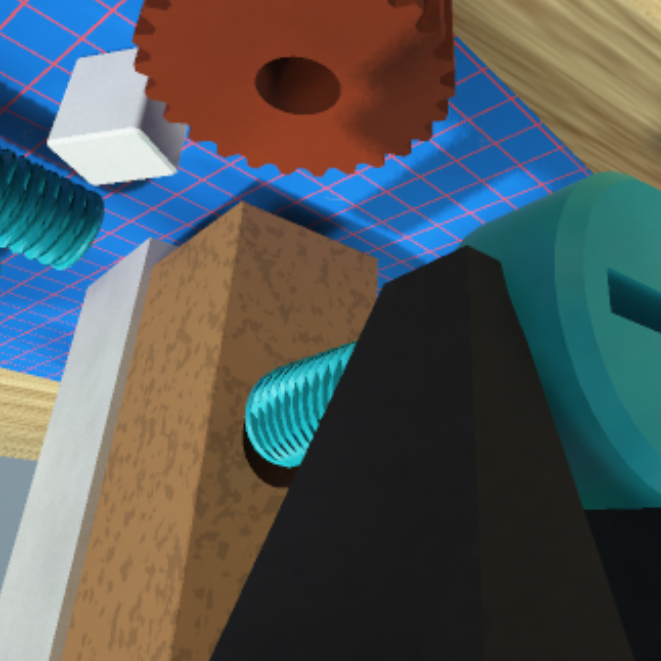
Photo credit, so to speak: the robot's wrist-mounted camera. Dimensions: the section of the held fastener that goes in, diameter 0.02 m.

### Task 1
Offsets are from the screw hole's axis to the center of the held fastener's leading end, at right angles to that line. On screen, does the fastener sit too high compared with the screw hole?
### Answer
Yes

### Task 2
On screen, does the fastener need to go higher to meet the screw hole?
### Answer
No

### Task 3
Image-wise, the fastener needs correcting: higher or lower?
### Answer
Lower

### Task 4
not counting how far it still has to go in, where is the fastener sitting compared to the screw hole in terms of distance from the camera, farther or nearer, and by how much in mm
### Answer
nearer, 4 mm

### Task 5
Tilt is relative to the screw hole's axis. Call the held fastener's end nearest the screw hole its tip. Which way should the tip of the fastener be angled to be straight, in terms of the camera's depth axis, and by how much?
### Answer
Toward the camera, 5°

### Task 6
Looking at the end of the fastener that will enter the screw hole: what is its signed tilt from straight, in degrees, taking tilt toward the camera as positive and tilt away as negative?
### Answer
-5°

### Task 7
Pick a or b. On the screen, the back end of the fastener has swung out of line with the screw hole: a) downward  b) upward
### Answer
a
